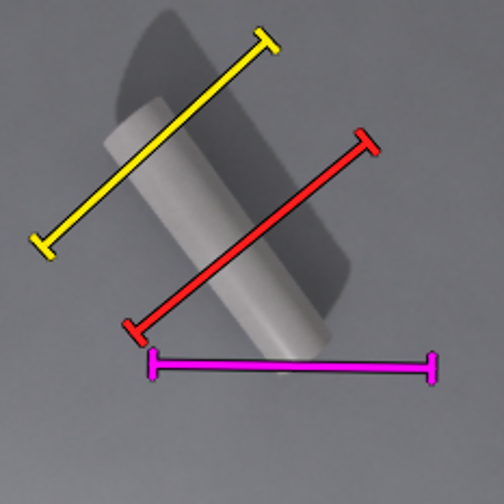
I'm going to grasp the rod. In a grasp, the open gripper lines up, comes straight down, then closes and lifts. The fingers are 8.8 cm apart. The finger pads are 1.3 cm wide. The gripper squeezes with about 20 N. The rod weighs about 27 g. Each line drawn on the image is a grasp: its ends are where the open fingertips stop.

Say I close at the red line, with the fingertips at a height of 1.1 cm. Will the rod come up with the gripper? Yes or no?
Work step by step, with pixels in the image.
Open fingertips: (135, 333) and (367, 142)
Way in: clear.
The fingers overlap it by 1.0 cm from their tips.
Width at the pads: 2.0 cm
Once gripped, the pads press on it head-on.
Weight: about 27 g
Center of mass: (222, 242), 0.4 cm horizontally from the middle of where it's gripped
The pads can hold that.
Answer: Yes
